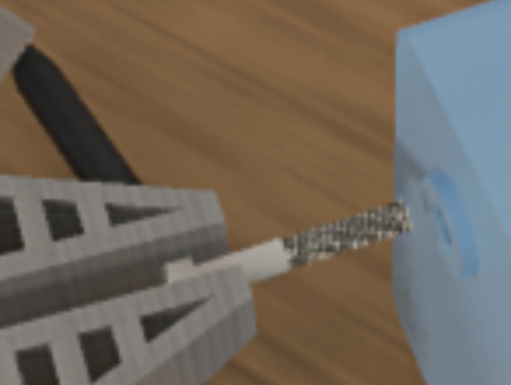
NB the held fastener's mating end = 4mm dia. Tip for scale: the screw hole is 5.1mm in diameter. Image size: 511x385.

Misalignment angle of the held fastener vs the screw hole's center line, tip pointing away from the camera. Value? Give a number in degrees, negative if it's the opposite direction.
2
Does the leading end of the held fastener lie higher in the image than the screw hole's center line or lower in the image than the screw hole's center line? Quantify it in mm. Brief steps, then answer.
Tip at (406, 215), screw hole at (441, 228)
Gap along the axis ≈ 3.2 mm
Pushed straight in, it lands at (431, 206)
Its miss has a component of 23.9 px up in the image
Scale that way ≈ 8.52 px/mm
Offset = 23.9 / 8.52 = 2.8 mm
Answer: Higher, 2.8 mm
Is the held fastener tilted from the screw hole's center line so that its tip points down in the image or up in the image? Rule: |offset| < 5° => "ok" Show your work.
Tip at (406, 215)
10 mm back along its center line: (329, 240)
If it were straight, that would be at (329, 242)
The difference has a component of 2.6 px up in the image
At about 8.62 px/mm, that's 2.6 / 8.62 = 0.3 mm
Its rear end leans asin(0.3 / 10) = 2° that way, so its tip points down in the image
Answer: ok
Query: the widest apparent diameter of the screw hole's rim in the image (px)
44 px
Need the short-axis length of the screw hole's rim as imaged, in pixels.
9 px
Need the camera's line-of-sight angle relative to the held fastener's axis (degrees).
77°
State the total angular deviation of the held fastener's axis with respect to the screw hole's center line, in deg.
2°
